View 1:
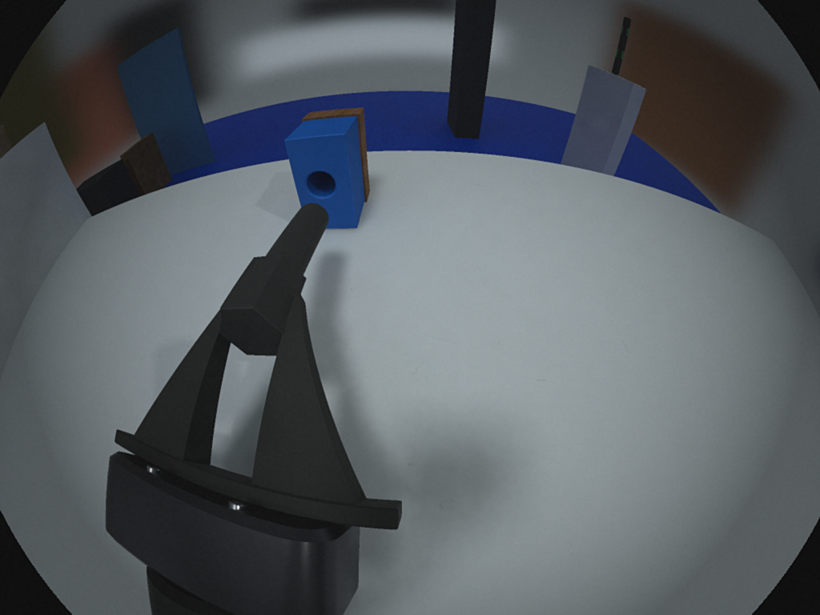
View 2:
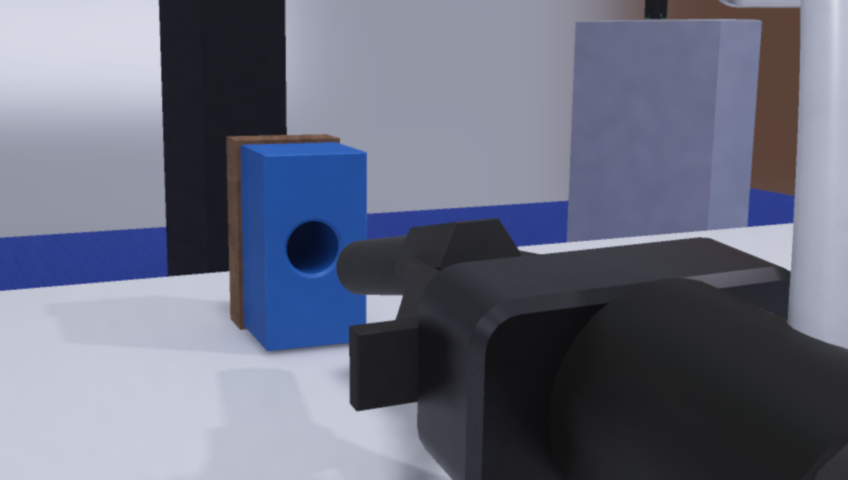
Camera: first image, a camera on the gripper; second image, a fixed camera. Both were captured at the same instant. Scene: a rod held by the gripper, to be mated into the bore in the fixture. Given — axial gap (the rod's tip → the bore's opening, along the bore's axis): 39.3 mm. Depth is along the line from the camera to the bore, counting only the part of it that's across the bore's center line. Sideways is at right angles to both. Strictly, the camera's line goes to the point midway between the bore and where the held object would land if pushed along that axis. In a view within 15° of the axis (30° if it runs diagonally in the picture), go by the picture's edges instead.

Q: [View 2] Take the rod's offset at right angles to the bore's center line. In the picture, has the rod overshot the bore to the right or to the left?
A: It has overshot to the right.
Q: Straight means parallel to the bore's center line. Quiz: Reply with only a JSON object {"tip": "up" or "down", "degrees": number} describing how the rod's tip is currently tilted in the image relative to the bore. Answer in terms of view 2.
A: {"tip": "down", "degrees": 12.5}
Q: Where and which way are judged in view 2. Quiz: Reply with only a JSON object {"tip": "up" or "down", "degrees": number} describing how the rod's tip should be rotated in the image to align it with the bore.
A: {"tip": "up", "degrees": 12.5}
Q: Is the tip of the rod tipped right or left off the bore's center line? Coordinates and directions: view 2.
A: left
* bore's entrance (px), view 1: (320, 185)
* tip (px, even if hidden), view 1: (313, 217)
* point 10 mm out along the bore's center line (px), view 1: (316, 192)
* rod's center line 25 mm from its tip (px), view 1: (302, 235)
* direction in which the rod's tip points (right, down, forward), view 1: [-0.03, -0.66, 0.75]
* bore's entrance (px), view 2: (313, 248)
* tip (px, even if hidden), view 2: (359, 267)
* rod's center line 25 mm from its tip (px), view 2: (385, 266)
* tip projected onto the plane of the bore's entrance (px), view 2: (328, 248)
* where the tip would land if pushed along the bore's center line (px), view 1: (328, 185)
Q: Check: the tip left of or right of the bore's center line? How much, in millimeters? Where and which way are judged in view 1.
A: 5.6 mm right
